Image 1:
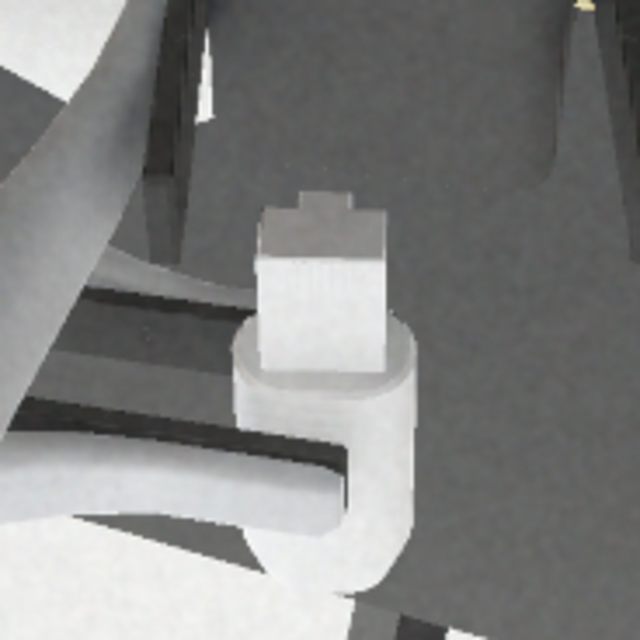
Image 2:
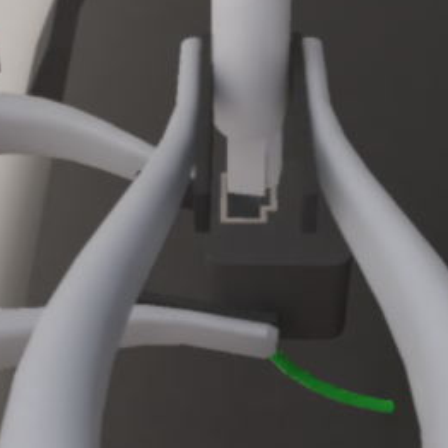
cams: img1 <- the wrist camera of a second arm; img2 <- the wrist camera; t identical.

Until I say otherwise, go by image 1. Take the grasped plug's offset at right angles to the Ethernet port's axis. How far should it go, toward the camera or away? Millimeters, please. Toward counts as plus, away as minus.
+2.8 mm
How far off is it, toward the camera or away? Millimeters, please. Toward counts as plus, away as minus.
-2.8 mm
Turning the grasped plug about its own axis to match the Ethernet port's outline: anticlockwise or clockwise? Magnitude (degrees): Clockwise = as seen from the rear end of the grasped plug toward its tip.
9° anticlockwise
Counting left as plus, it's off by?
9.1 mm
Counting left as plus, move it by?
-9.1 mm
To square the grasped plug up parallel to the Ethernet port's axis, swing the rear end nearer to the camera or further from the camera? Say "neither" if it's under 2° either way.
neither
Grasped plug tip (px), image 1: [322, 232]
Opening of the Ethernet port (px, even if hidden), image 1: [427, 123]
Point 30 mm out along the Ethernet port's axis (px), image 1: [420, 363]
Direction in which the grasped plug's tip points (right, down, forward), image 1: [0.00, -0.82, -0.57]
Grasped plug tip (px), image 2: [250, 172]
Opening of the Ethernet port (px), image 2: [243, 197]
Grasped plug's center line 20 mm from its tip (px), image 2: [251, 87]
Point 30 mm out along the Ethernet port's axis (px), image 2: [243, 81]
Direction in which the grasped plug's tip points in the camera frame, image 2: [0.02, 0.81, 0.59]
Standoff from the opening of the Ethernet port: 15.9 mm
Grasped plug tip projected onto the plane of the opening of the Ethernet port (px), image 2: [249, 231]
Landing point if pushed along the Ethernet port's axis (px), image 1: [320, 100]
